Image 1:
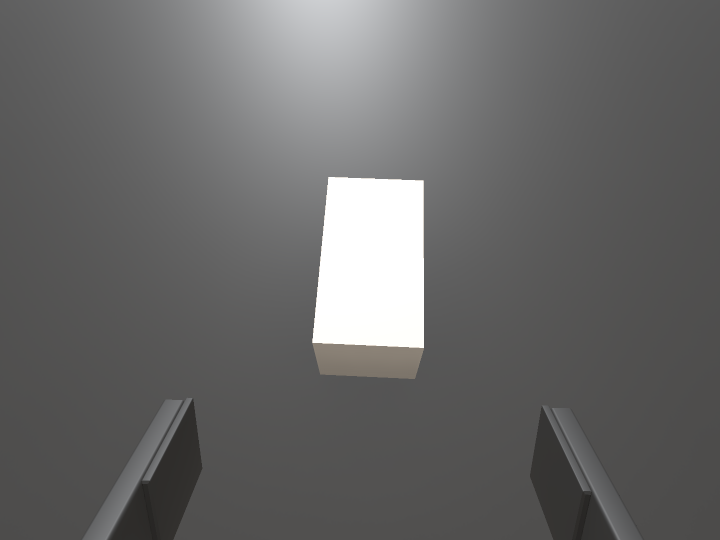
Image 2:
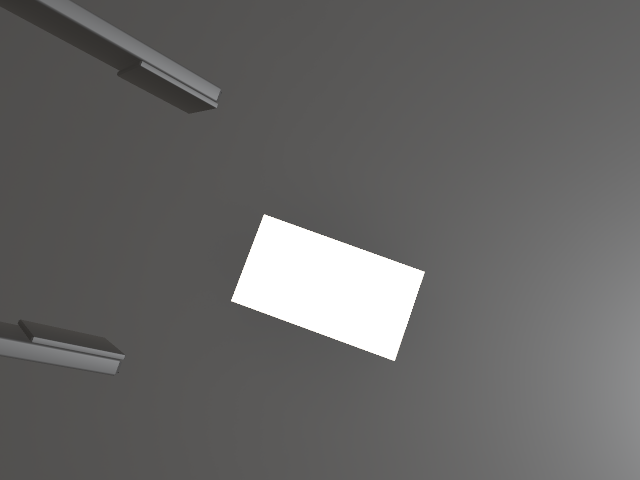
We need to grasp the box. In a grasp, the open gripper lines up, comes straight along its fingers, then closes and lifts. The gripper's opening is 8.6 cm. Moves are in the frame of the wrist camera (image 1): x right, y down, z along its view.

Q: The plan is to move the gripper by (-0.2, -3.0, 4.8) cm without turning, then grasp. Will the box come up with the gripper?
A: Yes

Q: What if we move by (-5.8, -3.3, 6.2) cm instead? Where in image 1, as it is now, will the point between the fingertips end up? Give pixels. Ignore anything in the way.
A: (208, 297)

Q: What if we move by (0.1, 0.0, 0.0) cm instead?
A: (371, 437)

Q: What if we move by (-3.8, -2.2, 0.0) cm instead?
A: (216, 349)
